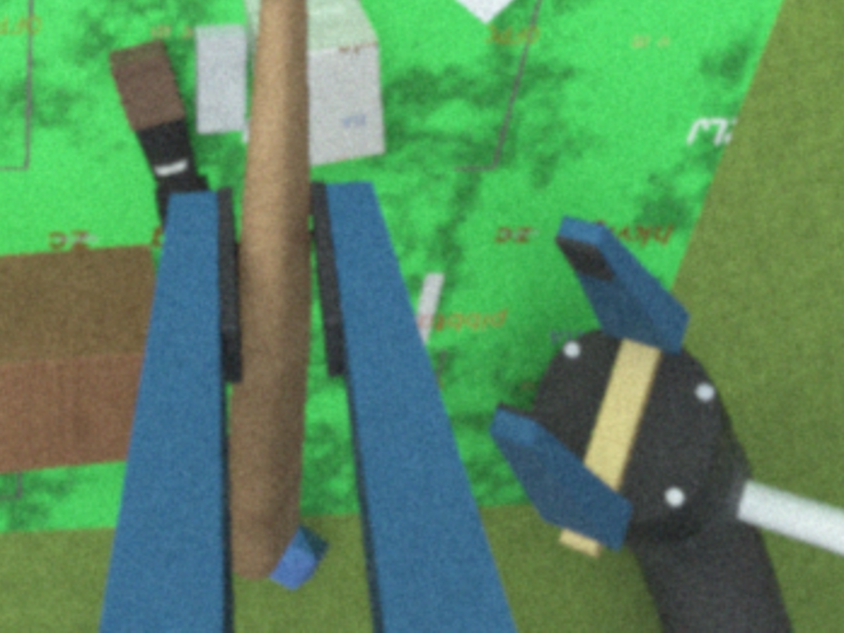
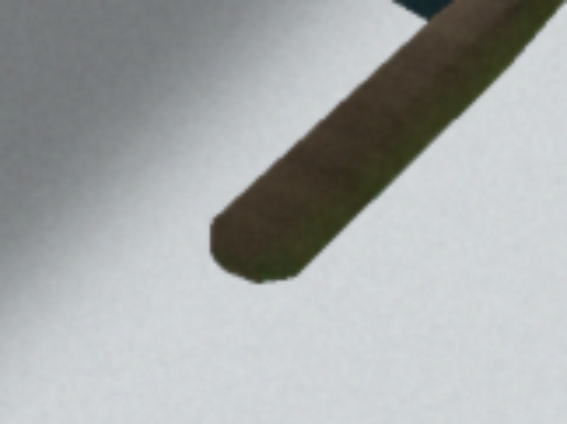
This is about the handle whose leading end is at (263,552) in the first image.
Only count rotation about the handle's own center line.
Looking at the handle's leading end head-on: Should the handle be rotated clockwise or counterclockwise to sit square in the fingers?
Clockwise
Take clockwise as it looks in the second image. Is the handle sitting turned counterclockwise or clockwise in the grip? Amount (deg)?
Counterclockwise, 29.7°
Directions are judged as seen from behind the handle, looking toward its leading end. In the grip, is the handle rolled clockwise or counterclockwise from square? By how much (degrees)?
Clockwise, 29.7°
